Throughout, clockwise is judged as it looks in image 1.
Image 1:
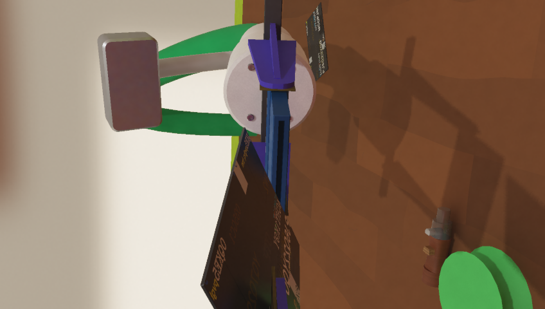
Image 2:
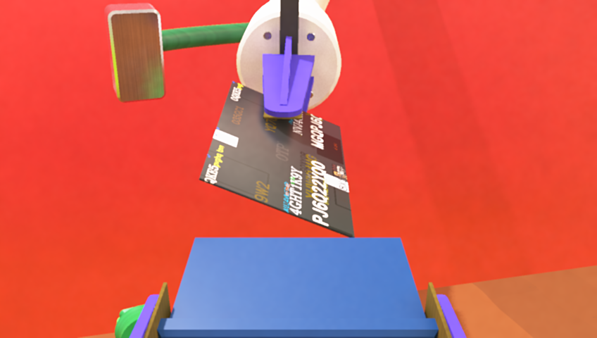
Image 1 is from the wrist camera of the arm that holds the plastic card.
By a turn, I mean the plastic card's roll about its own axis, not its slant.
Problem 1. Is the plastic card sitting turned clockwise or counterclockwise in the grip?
Counterclockwise
